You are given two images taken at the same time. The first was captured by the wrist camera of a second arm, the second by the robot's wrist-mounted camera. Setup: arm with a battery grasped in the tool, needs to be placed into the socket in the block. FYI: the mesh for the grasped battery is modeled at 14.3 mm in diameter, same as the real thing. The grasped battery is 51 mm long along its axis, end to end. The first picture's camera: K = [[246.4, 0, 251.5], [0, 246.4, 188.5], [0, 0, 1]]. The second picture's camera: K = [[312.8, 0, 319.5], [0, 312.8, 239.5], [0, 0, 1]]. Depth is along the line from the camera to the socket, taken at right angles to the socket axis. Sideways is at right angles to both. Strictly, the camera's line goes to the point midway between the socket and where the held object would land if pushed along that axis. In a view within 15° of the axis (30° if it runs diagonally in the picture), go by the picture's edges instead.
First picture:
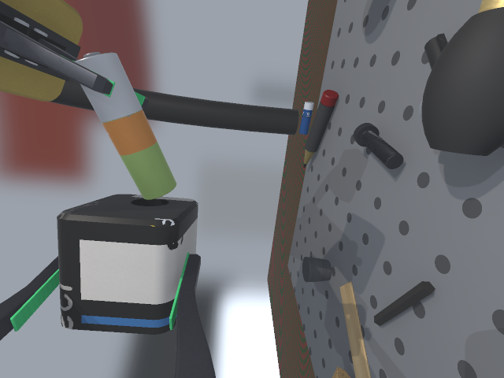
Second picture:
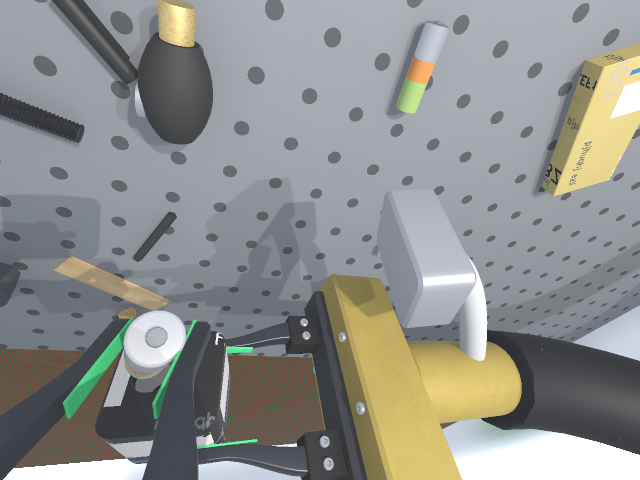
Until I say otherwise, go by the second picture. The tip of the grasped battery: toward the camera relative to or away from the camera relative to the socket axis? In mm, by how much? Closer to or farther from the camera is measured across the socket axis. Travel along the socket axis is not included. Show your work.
The second picture: tip at [146, 358], socket at [151, 372]
The first picture: tip at [160, 190], socket at [150, 202]
Let g be the gap along the axis, d the offset away from the second picture's camera, and s the offset to the right in the second picture
s ≈ 0.7 mm
In the second picture it looks 5.5 mm out along the axis: 0.49 g + 0.87 d = 5.5
In the first picture it looks 4.7 mm out along the axis: 0.98 g + 0.05 d - 0.21 s = 4.7
Solving: g = 4.8 mm, d = 3.6 mm
Answer: Away, 3.6 mm
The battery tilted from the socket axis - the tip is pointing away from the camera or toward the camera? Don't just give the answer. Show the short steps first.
Tip at [146, 358]
50 mm back along its center line: [156, 337]
If it were straight, that would be at [100, 274]
The difference has a component of 67.5 px toward the camera
At about 2.93 px/mm, that's 67.5 / 2.93 = 23.0 mm
Its tail end leans asin(23.0 / 50) = 27° that way, so its tip points away from the camera
Answer: Away
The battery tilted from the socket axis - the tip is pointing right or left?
Left
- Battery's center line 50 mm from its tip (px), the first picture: [93, 58]
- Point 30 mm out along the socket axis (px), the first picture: [151, 127]
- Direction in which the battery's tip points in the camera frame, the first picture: [0.25, 0.85, 0.47]
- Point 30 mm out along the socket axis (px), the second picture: [129, 332]
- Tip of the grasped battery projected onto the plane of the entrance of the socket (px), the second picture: [149, 364]
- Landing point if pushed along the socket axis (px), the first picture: [160, 202]
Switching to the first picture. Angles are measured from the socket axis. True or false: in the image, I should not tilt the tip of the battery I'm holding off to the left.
False
